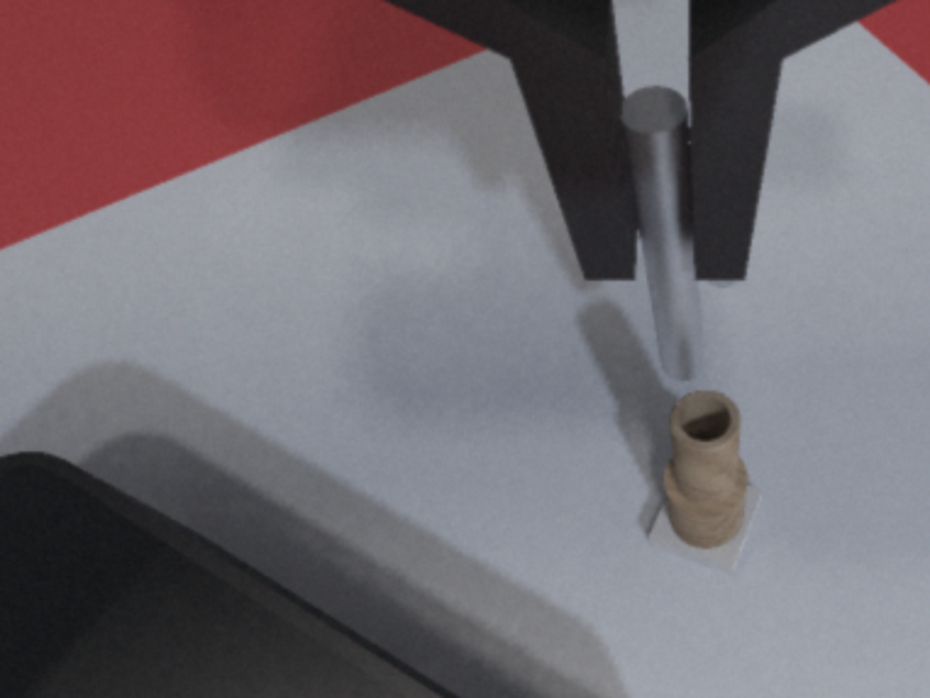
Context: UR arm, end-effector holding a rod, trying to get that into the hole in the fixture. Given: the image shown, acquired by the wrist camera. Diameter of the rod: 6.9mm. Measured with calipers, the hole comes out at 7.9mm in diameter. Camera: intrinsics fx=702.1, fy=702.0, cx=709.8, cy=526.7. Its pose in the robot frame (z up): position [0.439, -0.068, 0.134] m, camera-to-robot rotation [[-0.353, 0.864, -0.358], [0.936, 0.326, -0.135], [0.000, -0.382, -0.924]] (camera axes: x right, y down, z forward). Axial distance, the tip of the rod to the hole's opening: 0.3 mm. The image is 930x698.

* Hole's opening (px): (705, 419)
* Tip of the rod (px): (683, 362)
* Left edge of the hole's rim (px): (679, 420)
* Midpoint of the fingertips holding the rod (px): (665, 247)
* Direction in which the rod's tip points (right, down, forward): [0.03, 0.38, 0.92]
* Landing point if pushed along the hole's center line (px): (683, 363)
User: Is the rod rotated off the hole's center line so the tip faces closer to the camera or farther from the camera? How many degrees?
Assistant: 0°
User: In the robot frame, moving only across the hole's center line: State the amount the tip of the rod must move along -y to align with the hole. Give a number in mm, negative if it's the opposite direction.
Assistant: -6.8
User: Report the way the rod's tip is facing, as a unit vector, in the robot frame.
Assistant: [-0.01, 0.03, -1.00]
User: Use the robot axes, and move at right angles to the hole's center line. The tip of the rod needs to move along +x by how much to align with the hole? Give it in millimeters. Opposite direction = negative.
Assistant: 8.2
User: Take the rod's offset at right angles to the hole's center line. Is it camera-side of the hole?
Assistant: No.
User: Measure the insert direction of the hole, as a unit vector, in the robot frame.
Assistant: [0.00, 0.00, -1.00]
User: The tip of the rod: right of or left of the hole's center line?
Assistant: Left
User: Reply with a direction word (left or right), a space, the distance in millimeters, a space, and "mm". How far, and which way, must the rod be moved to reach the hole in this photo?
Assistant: right 3.1 mm
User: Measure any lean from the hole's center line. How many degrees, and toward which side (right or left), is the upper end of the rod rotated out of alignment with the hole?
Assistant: 2° to the left
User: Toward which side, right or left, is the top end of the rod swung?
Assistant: left
